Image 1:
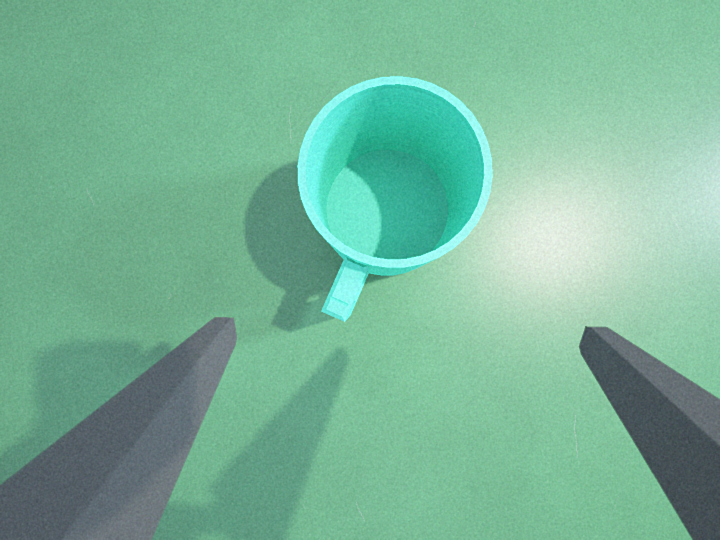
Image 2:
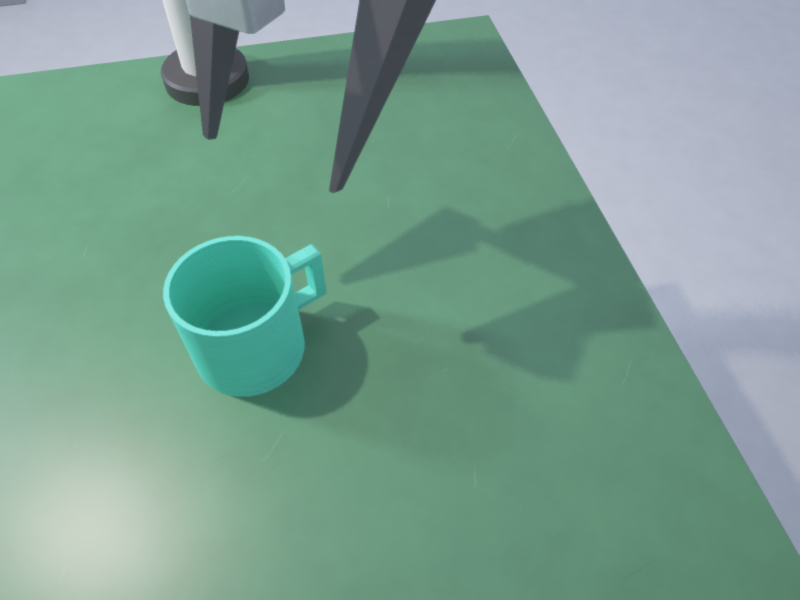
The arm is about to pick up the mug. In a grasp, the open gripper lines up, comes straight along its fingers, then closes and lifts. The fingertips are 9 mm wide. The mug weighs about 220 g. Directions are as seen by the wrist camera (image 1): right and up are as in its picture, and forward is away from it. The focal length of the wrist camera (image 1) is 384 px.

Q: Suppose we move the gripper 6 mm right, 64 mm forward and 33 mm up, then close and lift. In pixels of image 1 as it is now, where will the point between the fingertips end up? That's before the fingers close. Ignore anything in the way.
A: (402, 235)

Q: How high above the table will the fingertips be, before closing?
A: 76 mm

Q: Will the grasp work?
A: No

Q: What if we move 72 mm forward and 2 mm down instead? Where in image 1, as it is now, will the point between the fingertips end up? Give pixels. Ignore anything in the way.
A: (387, 312)

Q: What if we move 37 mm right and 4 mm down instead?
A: (539, 345)

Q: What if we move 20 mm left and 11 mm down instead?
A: (336, 370)

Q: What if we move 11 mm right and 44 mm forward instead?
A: (419, 313)
